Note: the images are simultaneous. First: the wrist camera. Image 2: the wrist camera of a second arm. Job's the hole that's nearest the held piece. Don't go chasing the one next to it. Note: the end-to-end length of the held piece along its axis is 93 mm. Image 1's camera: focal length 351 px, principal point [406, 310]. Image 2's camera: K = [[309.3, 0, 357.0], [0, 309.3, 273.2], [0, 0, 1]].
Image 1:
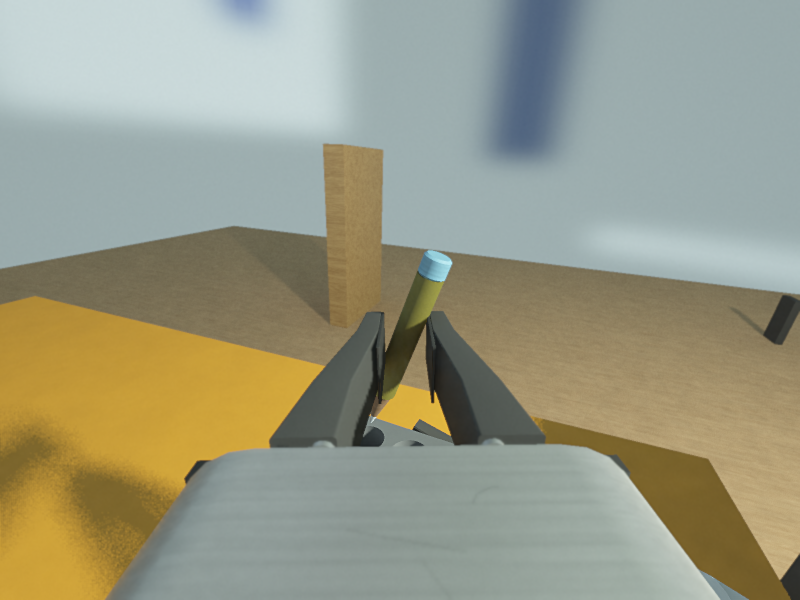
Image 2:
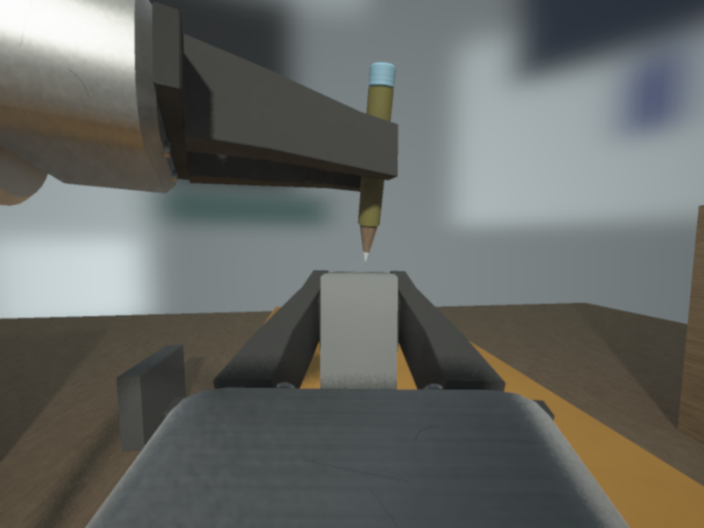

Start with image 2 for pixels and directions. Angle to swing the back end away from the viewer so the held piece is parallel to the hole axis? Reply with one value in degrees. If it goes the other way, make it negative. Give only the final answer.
20.4
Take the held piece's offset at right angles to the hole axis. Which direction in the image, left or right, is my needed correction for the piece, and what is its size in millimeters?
Left, 5 mm
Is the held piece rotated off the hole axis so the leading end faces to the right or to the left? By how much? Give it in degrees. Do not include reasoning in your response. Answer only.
left, 4.1°
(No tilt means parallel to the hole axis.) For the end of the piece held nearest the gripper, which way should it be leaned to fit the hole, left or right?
left
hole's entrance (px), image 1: [365, 438]
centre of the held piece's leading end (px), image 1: [370, 421]
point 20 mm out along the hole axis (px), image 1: [363, 404]
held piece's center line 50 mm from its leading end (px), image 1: [403, 342]
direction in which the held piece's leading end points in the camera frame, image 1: [-0.33, 0.84, 0.42]
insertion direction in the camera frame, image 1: [0.01, 0.94, 0.35]
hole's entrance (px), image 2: [355, 271]
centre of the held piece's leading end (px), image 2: [365, 260]
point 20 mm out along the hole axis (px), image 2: [356, 235]
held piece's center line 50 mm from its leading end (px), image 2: [374, 166]
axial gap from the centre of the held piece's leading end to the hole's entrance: 6 mm
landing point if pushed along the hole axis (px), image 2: [365, 271]
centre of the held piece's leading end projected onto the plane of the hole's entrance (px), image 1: [371, 431]
